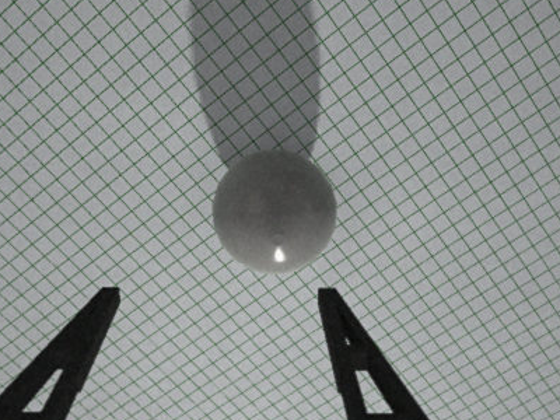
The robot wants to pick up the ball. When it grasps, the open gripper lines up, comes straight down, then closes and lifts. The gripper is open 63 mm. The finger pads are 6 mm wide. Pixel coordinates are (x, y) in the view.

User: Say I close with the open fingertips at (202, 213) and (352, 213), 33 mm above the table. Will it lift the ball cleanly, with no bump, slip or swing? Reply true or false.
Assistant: true
